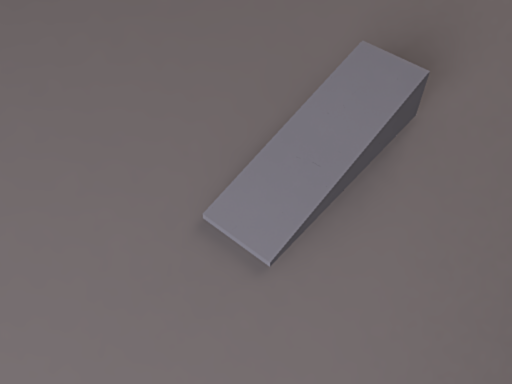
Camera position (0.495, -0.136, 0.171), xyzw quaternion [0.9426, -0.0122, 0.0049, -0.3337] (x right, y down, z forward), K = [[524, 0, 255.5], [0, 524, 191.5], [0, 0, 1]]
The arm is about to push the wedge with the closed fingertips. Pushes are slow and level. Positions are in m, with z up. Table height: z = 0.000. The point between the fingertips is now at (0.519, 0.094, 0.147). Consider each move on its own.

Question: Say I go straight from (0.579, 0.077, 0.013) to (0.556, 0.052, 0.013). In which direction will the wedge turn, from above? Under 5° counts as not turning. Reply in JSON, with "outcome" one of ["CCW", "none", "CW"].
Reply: {"outcome": "none"}

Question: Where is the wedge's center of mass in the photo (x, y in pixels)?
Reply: (339, 130)

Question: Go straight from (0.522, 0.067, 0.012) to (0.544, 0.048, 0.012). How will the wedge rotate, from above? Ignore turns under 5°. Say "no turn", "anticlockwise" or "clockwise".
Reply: clockwise

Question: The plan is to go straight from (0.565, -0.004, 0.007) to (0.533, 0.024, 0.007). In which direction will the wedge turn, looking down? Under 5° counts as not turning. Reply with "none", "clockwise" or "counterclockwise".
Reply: clockwise

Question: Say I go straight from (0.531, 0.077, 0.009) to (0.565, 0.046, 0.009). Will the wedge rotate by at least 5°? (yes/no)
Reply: yes

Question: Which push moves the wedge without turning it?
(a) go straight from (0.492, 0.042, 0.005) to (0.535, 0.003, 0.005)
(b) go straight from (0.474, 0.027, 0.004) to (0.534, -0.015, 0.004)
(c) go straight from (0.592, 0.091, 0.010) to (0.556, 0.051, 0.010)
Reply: (c)
